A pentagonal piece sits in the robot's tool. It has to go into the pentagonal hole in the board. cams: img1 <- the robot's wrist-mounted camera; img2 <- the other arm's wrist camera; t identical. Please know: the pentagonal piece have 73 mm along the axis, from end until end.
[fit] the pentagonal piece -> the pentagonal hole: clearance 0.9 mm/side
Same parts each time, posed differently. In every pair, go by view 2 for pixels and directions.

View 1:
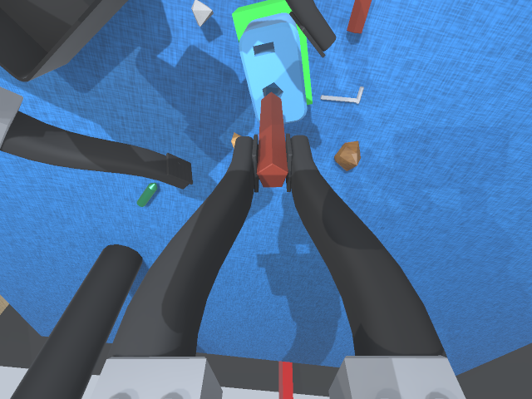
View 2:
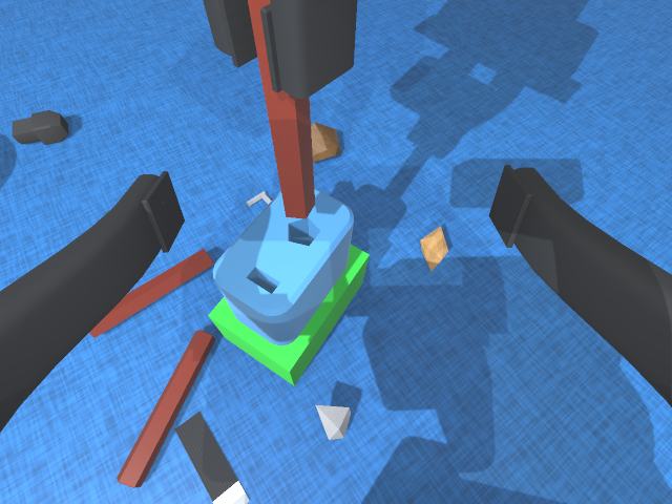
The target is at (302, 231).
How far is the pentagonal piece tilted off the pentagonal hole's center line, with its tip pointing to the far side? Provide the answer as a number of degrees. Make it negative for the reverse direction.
-1
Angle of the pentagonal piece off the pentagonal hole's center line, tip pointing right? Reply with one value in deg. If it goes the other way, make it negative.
+1
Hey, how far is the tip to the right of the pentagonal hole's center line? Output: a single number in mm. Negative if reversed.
-1
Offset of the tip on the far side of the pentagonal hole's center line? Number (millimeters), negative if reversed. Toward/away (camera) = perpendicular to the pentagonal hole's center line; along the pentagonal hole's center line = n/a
-1
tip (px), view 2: (298, 207)
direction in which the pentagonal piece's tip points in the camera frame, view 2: [0.00, 0.50, 0.87]
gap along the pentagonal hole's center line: 18 mm

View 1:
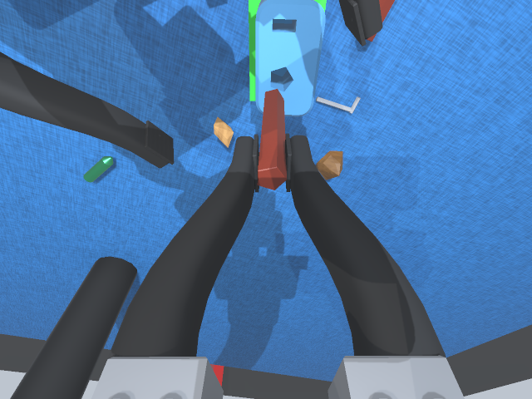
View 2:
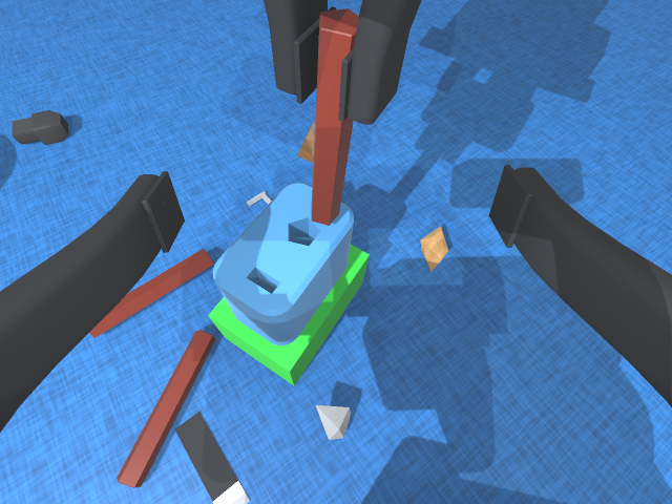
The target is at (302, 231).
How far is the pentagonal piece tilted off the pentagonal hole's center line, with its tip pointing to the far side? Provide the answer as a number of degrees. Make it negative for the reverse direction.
-1
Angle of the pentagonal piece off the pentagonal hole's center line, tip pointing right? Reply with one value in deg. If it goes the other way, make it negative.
-3
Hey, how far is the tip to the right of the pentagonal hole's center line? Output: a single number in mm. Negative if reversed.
+9
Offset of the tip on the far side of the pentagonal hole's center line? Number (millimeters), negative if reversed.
+5
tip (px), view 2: (323, 214)
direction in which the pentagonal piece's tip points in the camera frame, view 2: [-0.07, 0.50, 0.86]
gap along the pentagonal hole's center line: 4 mm

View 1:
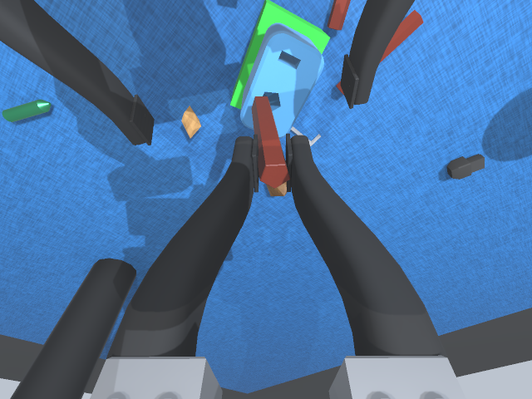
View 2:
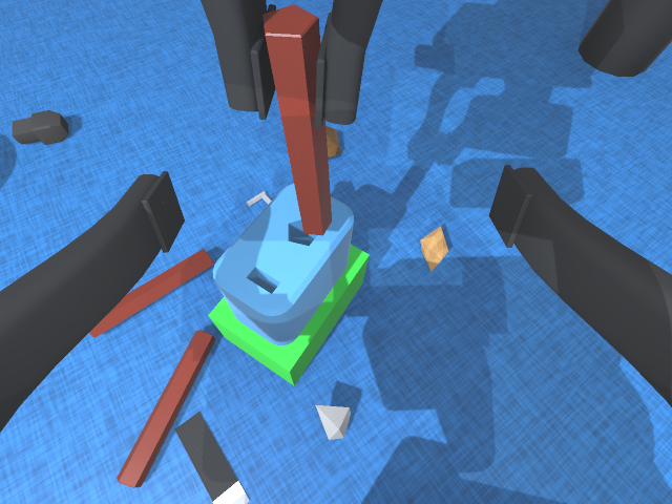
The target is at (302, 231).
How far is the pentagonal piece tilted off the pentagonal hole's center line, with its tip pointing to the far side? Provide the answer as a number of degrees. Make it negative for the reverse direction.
0
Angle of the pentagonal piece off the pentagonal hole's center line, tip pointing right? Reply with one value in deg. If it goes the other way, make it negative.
+4
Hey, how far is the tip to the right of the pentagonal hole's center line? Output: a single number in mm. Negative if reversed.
+5
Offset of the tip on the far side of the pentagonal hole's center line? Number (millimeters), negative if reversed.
-3
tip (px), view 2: (315, 223)
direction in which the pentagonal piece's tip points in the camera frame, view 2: [0.04, 0.47, 0.88]
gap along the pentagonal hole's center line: 10 mm

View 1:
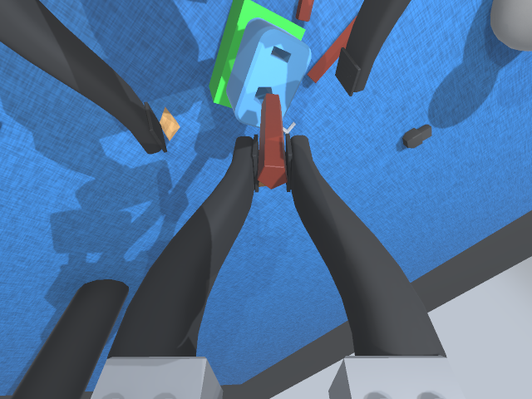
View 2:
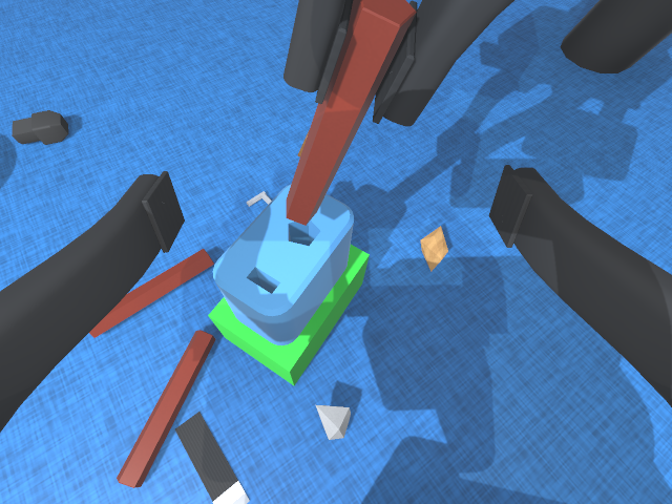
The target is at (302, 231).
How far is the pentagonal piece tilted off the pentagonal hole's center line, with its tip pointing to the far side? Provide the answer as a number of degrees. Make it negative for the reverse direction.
+5
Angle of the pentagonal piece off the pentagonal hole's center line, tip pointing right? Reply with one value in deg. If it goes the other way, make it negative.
-14
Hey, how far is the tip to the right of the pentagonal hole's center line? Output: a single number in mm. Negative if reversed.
-1
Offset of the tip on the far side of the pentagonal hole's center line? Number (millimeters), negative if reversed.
-4
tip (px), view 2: (299, 211)
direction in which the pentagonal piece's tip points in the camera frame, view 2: [-0.28, 0.40, 0.87]
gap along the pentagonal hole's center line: 19 mm

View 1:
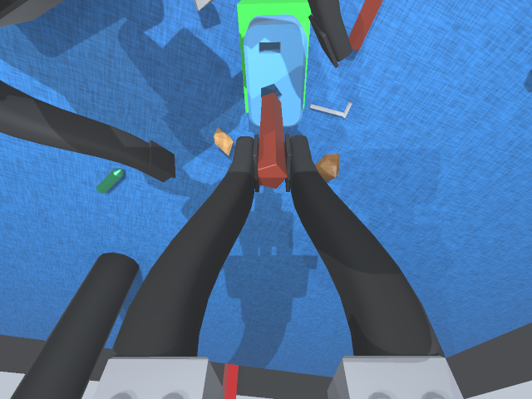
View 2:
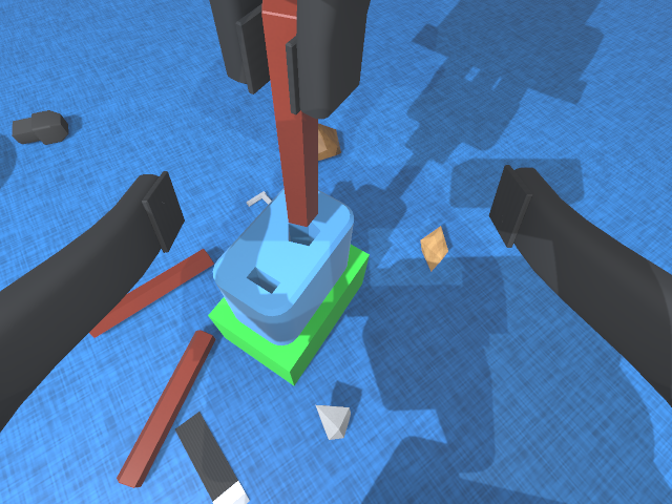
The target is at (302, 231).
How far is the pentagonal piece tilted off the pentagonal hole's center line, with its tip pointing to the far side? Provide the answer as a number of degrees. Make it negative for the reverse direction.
0
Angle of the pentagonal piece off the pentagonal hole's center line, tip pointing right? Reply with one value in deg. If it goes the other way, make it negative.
0
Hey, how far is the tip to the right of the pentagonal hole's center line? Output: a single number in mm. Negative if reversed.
0
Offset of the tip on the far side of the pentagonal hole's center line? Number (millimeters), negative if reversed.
0
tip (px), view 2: (301, 214)
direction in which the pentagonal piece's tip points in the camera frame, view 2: [-0.03, 0.48, 0.88]
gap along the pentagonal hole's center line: 12 mm
